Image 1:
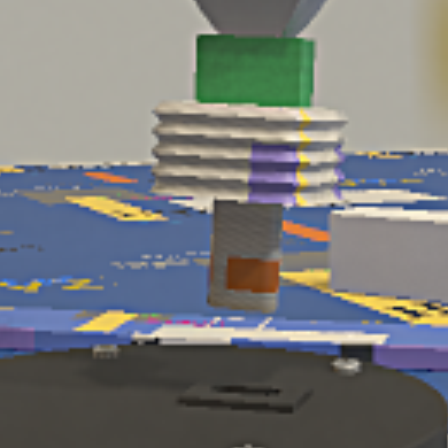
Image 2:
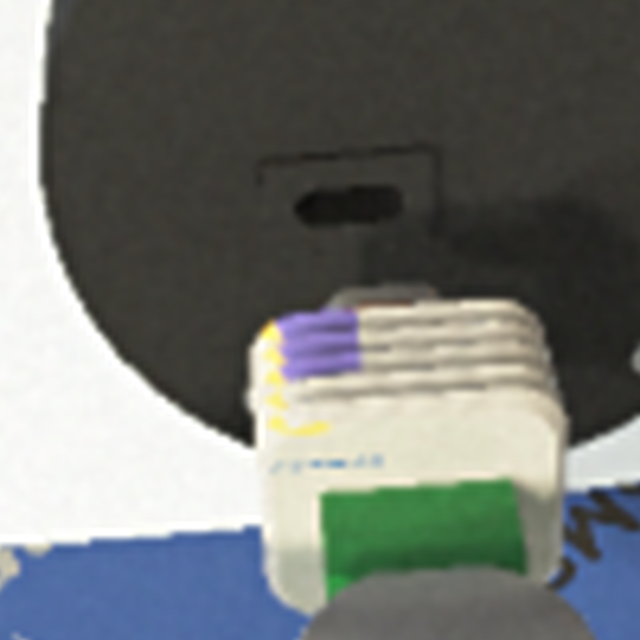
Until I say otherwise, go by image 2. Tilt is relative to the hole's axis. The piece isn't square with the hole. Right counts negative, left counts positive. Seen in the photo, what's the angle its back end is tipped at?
3°
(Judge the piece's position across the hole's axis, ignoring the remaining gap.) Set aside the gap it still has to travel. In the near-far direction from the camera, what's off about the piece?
It's too far from the camera.
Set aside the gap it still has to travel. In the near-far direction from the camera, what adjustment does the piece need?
Move it nearer the camera.
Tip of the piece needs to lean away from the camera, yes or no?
Yes
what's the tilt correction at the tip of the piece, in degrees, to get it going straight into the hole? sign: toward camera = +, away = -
-2°
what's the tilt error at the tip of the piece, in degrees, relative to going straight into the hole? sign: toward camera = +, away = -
+2°
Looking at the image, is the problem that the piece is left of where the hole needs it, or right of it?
It's right of it.
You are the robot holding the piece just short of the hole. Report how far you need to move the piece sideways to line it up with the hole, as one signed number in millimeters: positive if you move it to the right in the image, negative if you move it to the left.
-1 mm
